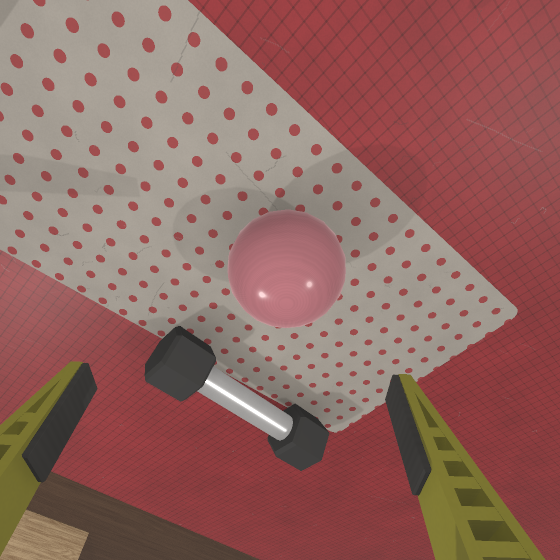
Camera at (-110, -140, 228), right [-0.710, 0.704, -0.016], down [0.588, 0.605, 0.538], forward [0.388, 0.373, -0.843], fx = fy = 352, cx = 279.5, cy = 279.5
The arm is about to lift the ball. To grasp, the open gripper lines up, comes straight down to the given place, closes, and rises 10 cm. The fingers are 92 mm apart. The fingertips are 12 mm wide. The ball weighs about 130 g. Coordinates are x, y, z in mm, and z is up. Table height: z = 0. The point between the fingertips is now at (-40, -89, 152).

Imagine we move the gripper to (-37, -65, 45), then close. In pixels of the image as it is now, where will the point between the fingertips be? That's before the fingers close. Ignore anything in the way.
(286, 263)

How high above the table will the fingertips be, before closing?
45 mm

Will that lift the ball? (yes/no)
yes

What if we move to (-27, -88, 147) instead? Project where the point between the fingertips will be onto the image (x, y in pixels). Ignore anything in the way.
(218, 388)

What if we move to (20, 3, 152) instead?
(300, 537)

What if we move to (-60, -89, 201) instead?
(285, 544)

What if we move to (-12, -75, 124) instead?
(229, 376)
